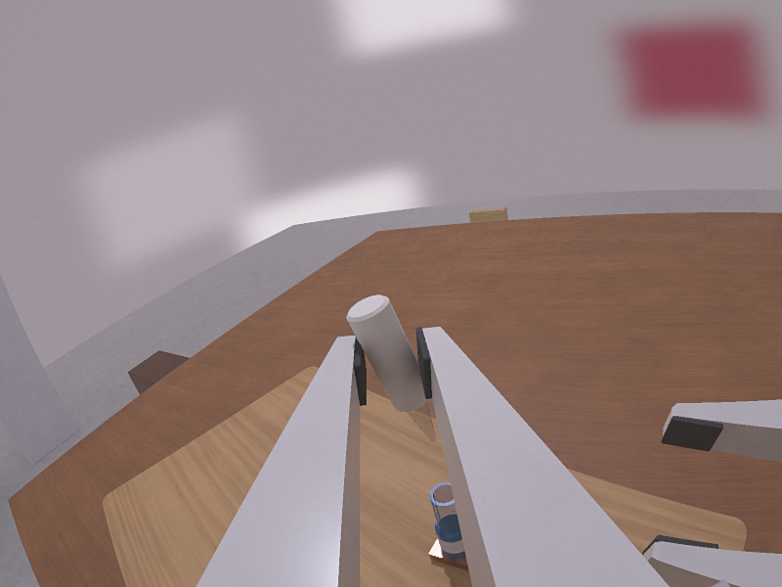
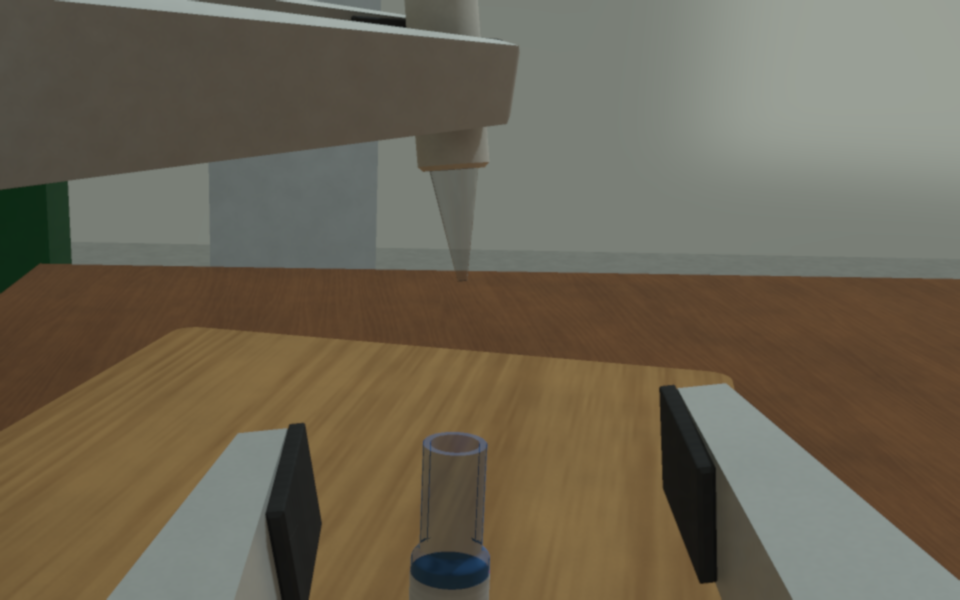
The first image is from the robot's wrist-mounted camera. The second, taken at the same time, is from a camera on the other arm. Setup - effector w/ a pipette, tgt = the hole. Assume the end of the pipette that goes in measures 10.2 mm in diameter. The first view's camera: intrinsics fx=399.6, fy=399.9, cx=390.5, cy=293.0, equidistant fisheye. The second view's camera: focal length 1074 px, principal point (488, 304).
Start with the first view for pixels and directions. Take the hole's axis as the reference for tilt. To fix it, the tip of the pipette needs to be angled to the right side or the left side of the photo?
It needs to be angled to the left side.
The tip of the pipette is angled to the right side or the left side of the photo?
It is angled to the right side.
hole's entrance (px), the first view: (444, 493)
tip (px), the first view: (433, 439)
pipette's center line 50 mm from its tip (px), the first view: (383, 341)
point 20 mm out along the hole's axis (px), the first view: (438, 466)
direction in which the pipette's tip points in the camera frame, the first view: [0.39, 0.84, 0.37]
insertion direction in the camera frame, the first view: [0.23, 0.90, 0.37]
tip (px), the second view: (462, 280)
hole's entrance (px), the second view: (455, 443)
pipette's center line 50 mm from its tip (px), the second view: (443, 36)
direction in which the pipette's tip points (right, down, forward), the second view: [0.07, 0.99, 0.12]
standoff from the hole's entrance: 36.4 mm
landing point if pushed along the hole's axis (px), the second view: (455, 444)
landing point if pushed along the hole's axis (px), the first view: (446, 494)
